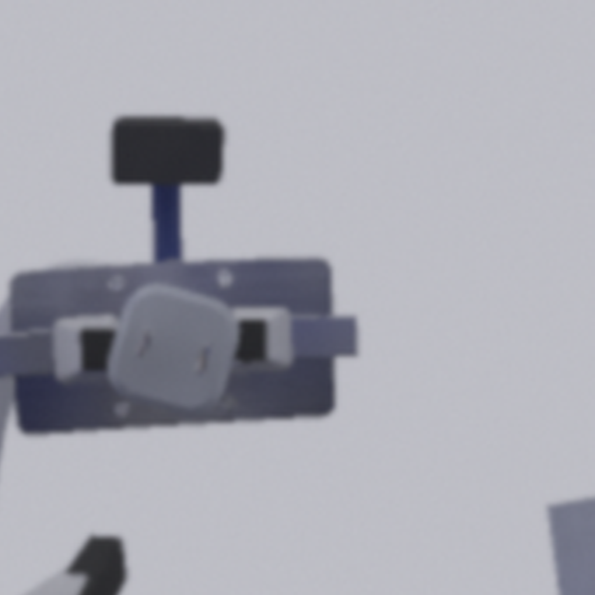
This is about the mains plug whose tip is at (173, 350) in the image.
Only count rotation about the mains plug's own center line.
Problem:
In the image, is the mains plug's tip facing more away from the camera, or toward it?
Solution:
toward
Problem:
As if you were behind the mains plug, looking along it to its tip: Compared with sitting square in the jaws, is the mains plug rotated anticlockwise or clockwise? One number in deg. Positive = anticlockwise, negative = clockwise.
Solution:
19
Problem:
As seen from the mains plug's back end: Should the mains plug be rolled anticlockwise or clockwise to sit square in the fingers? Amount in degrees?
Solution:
clockwise, 19 deg
